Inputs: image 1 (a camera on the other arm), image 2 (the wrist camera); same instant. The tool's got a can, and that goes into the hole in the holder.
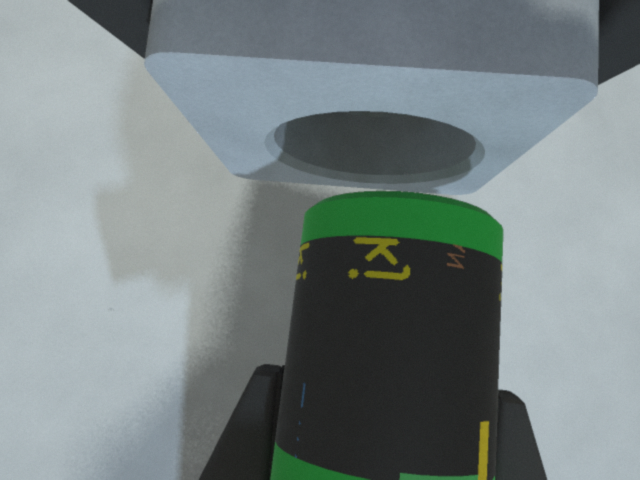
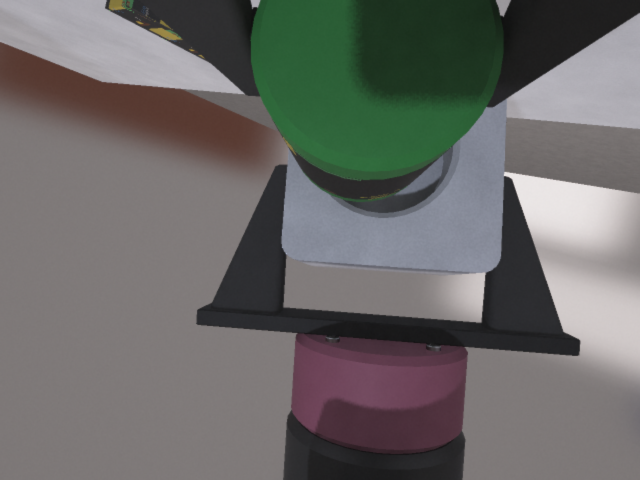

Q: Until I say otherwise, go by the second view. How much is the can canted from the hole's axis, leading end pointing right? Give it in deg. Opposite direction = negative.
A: -2
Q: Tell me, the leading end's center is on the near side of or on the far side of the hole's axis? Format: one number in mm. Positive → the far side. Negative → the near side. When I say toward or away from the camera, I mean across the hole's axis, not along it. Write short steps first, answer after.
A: The second view: leading end at [361, 130], hole at [384, 143]
The first view: leading end at [400, 219], hole at [371, 155]
Let g be the gap along the axis, d the offset away from the second view's camera, and s the offset to the right in the second view
s ≈ -7.7 mm
In the second view it looks 2.6 mm out along the axis: 0.3 g + 0.95 d + 0.08 s = 2.6
In the first view it looks 14.3 mm out along the axis: 0.95 g + 0.31 d - 0.04 s = 14.3
Solving: g = 15.2 mm, d = -1.4 mm
Answer: -1.4
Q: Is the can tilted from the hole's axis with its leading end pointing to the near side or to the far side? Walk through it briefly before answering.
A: Leading end at [361, 130]
50 mm back along its center line: [371, 69]
If it were straight, that would be at [366, 49]
The difference has a component of 18.7 px to the near side
At about 4.77 px/mm, that's 18.7 / 4.77 = 3.9 mm
Its tail end leans asin(3.9 / 50) = 4° that way, so its leading end points to the far side
Answer: Far side
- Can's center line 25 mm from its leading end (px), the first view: [391, 328]
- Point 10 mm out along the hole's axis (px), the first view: [368, 196]
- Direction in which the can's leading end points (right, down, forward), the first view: [0.12, -0.97, 0.21]
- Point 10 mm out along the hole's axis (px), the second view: [386, 134]
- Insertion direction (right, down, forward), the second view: [0.07, 0.09, 0.99]
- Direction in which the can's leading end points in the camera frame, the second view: [0.05, 0.01, 1.00]
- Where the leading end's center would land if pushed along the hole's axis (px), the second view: [361, 145]
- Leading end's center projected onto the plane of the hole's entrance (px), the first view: [404, 156]
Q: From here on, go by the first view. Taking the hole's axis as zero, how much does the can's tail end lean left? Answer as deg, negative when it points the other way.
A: 1
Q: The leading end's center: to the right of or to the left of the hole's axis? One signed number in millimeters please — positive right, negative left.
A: 7.8
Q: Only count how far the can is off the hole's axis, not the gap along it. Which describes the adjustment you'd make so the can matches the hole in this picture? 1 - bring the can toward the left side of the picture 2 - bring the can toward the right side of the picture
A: 1
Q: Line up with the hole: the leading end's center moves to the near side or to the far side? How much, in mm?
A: 0.2 mm to the far side
